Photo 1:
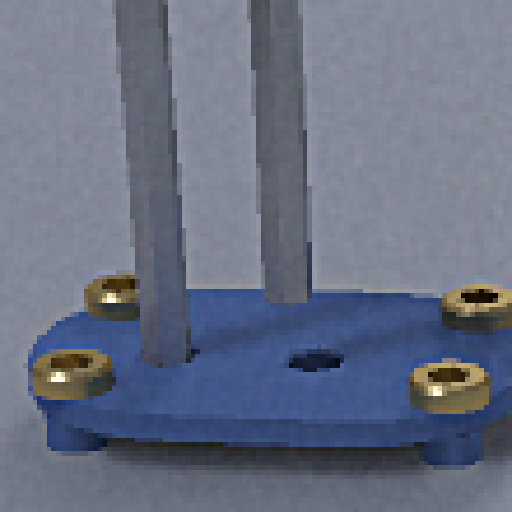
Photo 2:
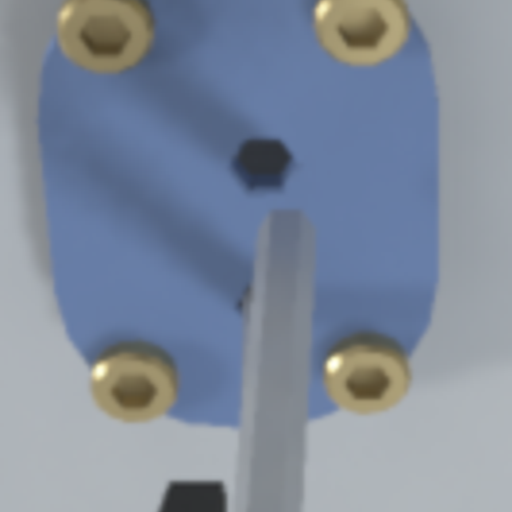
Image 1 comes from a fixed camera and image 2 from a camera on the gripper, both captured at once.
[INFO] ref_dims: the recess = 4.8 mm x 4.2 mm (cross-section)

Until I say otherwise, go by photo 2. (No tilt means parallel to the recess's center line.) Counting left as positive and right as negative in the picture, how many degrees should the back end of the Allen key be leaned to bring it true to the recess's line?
-3°
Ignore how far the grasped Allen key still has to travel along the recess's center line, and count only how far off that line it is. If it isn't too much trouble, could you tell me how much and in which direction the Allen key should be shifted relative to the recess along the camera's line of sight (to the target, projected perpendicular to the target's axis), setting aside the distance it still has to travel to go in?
1.5 mm toward the camera
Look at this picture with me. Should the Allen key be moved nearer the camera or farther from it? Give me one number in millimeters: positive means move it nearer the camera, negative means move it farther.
+1.5 mm
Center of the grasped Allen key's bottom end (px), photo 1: (288, 300)
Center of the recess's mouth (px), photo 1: (314, 359)
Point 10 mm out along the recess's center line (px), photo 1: (308, 244)
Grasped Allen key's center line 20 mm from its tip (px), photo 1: (277, 55)
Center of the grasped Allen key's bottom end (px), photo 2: (287, 228)
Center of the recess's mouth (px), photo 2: (264, 166)
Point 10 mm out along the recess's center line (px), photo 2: (264, 244)
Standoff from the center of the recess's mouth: 5.8 mm
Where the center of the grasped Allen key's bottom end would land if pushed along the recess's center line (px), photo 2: (286, 184)
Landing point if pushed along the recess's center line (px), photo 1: (292, 366)
